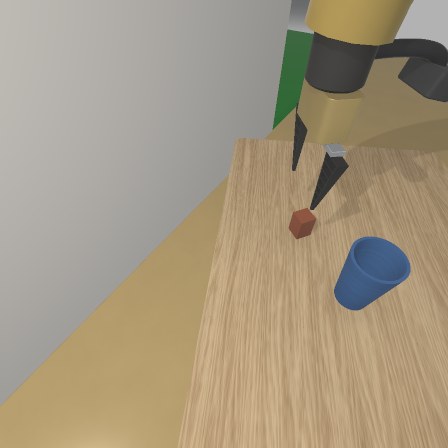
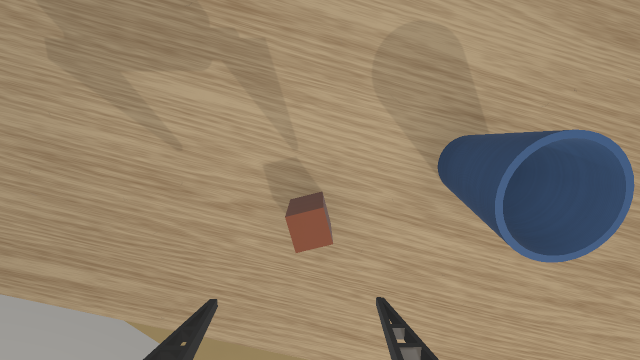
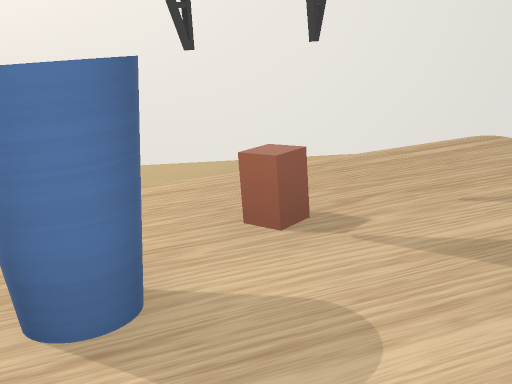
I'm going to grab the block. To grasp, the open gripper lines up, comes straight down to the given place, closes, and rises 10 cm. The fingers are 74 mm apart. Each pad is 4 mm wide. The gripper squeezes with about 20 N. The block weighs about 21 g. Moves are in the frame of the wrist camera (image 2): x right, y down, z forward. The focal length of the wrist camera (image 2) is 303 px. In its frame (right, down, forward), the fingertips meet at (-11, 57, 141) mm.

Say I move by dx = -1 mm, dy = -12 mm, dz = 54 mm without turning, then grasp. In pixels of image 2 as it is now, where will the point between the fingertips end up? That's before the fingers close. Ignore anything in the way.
(301, 249)

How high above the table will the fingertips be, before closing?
34 mm

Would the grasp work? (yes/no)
no

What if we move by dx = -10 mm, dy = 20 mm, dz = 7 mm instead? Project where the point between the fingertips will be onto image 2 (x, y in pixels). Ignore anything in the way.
(276, 338)

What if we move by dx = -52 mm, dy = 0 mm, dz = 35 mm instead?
(212, 277)

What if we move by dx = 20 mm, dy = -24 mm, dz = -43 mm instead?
(349, 279)
